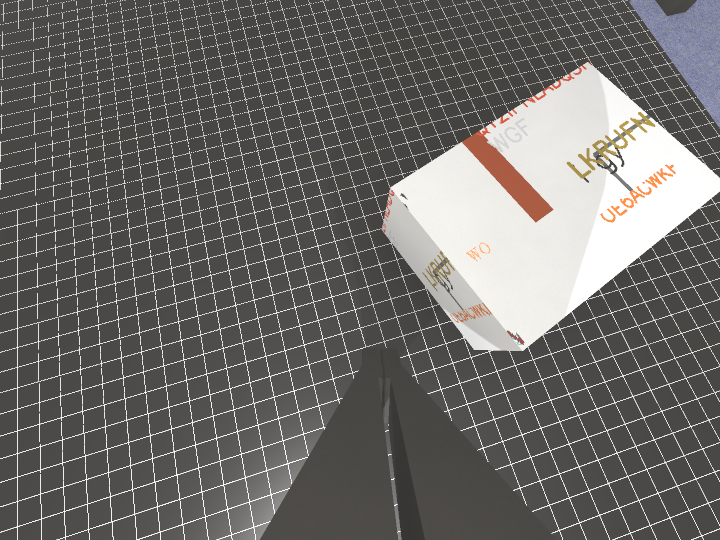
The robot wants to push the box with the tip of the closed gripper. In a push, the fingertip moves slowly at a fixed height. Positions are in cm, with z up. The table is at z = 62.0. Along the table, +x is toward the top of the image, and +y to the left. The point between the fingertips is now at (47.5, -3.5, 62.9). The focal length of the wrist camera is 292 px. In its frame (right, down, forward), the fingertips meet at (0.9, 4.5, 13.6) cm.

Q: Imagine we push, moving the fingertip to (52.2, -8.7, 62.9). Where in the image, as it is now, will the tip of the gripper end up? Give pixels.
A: (480, 267)

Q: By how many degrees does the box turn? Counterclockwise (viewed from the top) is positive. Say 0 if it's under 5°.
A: 0
